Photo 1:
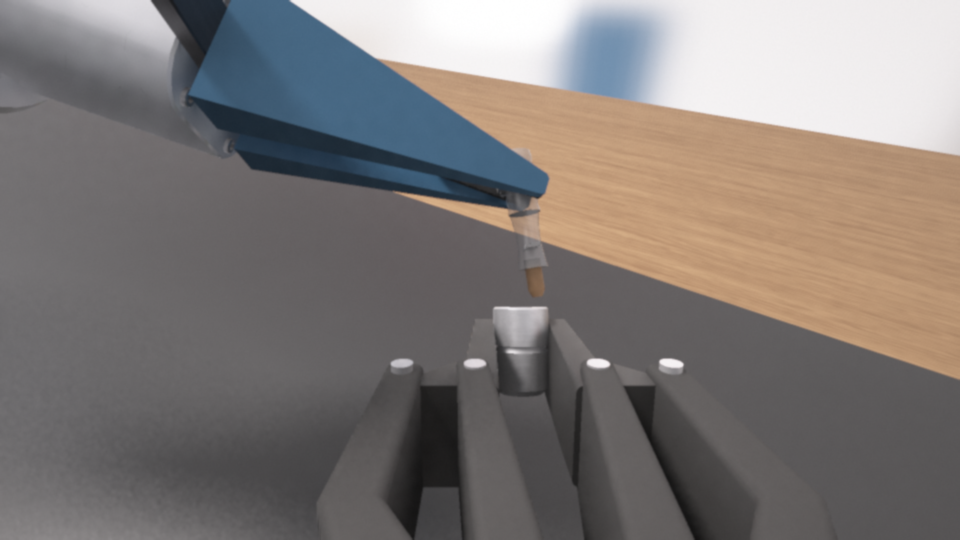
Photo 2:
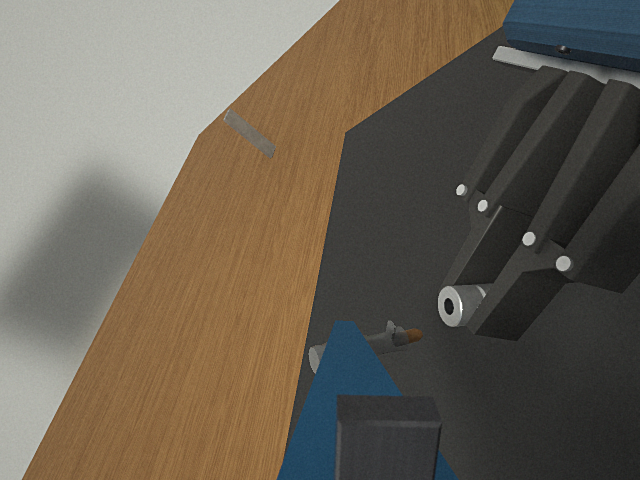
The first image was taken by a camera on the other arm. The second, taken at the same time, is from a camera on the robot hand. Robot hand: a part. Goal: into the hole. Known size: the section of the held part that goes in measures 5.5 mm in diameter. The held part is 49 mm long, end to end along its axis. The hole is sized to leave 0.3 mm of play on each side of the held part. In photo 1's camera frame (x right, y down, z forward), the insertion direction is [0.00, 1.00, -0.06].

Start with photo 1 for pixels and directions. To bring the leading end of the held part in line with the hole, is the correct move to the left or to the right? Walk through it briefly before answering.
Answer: Tip at (537, 296), hole at (520, 307)
Gap along the axis ≈ 3.0 mm
Pushed straight in, it lands at (537, 306)
Its miss has a component of 16.9 px to the right
Scale that way ≈ 3.27 px/mm
Offset = 16.9 / 3.27 = 5.2 mm
Answer: Left

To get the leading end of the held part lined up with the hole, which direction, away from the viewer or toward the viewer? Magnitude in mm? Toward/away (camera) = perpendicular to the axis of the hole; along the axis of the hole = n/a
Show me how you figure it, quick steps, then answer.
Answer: Photo 1: tip at (537, 296), hole at (520, 307)
Photo 2: tip at (420, 333), hole at (448, 306)
Let g be the gap along the axis, d the offset away from photo 1's camera, and s the offset to the right in photo 1
s ≈ 5.2 mm
In photo 1 it looks 3.4 mm out along the axis: 1.0 g + 0.02 d = 3.4
In photo 2 it looks 10.2 mm across the axis (down is positive): 0.68 d - 0.73 s = 10.2
Solving: g = 3.0 mm, d = 20.6 mm
Answer: Toward, 20.6 mm

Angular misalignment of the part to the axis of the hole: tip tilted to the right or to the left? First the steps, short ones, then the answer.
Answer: Tip at (537, 296)
30 mm back along its center line: (523, 207)
If it were straight, that would be at (537, 206)
The difference has a component of 13.6 px to the left
At about 3.02 px/mm, that's 13.6 / 3.02 = 4.5 mm
Its tail end leans asin(4.5 / 30) = 9° that way, so its tip points to the right
Answer: Right
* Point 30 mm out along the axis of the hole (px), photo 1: (520, 203)
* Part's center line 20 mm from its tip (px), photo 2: (379, 344)
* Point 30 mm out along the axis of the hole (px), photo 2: (377, 312)
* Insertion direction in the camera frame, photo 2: [0.95, -0.02, 0.31]
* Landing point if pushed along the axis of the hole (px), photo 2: (426, 333)

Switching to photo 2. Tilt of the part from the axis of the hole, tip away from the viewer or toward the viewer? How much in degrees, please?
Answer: Away, 5°

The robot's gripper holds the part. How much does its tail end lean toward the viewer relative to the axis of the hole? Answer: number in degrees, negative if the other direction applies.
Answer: 5
